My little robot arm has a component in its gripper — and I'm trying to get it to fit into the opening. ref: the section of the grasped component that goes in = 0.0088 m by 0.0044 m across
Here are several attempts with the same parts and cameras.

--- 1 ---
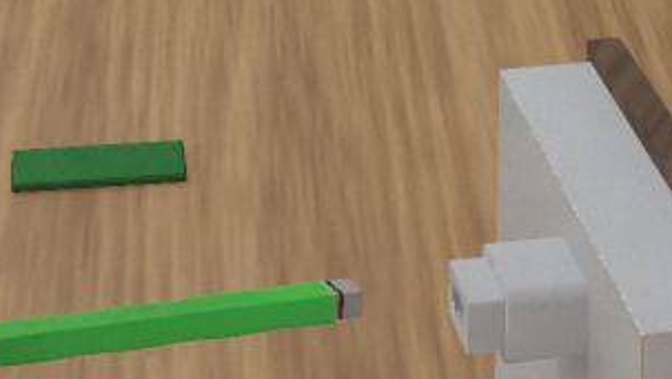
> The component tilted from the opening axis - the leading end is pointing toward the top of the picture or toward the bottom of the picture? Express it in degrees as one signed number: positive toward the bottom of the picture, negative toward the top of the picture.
-1
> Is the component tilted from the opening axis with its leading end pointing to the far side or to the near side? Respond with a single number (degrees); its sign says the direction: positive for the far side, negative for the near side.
+6
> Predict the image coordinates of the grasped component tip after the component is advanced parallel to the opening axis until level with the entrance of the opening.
(454, 287)

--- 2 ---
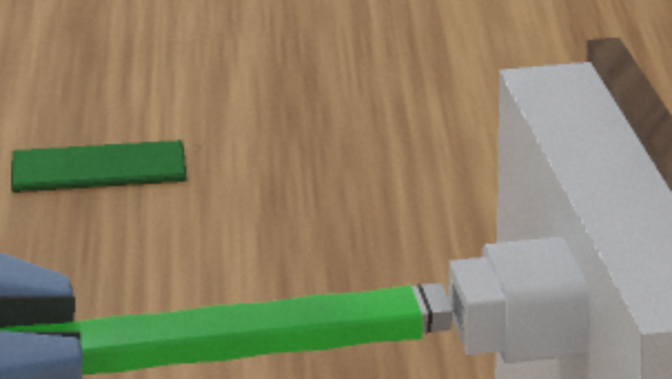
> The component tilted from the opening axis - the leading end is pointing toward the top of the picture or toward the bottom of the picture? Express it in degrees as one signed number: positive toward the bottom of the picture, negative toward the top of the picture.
0
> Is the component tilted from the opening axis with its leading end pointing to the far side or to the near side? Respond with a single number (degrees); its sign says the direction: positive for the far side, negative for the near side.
0
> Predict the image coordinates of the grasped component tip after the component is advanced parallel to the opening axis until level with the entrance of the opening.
(457, 307)

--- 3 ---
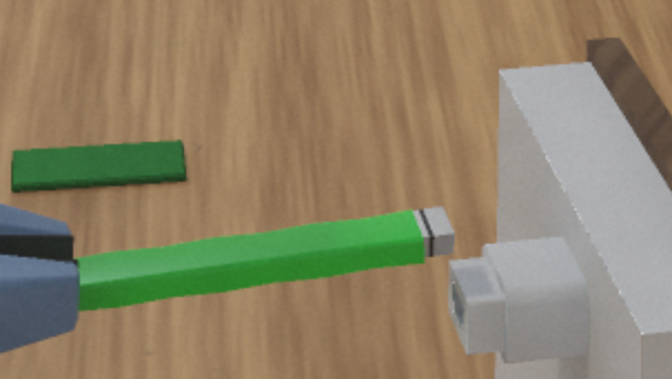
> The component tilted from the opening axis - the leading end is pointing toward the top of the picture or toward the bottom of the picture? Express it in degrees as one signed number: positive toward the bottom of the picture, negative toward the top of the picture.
-2
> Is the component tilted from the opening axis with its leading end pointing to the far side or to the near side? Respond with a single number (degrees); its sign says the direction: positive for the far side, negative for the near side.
-2
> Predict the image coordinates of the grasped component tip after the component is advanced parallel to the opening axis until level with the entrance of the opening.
(457, 231)

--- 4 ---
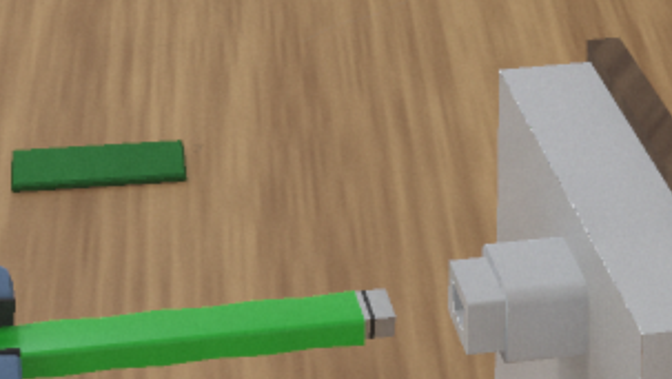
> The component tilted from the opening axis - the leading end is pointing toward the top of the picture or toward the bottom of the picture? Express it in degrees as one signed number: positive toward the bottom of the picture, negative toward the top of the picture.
0
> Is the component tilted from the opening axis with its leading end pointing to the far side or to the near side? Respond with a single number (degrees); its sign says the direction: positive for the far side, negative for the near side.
0
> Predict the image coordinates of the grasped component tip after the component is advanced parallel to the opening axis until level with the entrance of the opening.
(457, 307)
